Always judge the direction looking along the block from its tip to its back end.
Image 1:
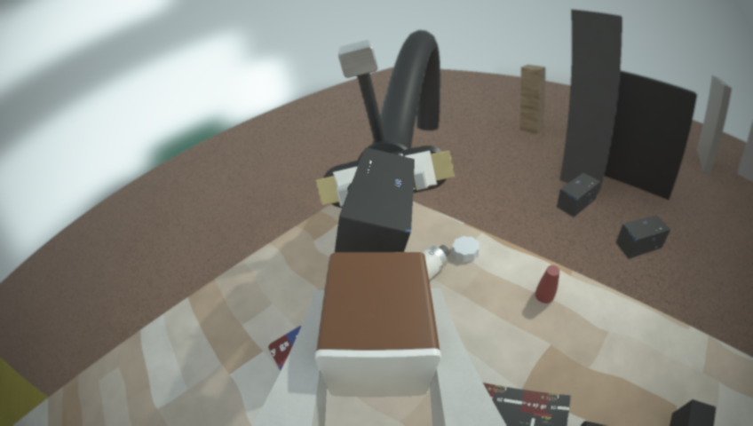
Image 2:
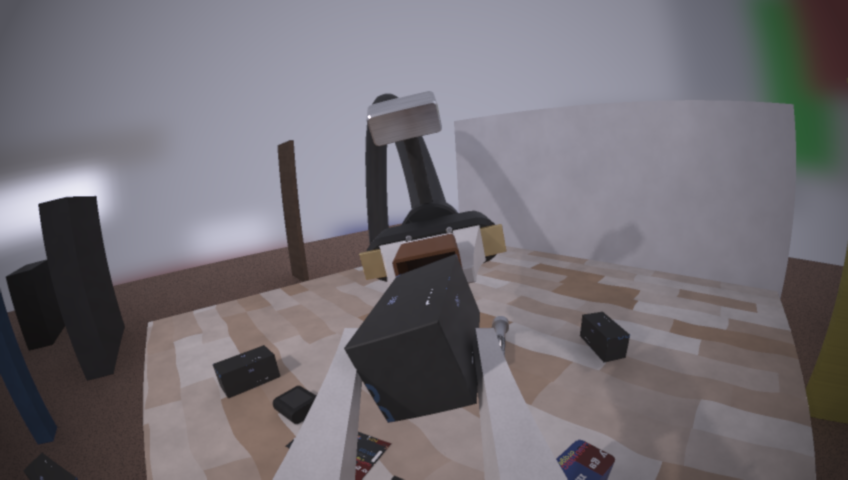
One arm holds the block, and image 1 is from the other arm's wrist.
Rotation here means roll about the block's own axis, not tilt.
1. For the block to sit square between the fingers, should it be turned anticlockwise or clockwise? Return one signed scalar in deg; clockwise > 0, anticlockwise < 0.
-24
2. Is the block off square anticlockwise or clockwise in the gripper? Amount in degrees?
Clockwise, 24°
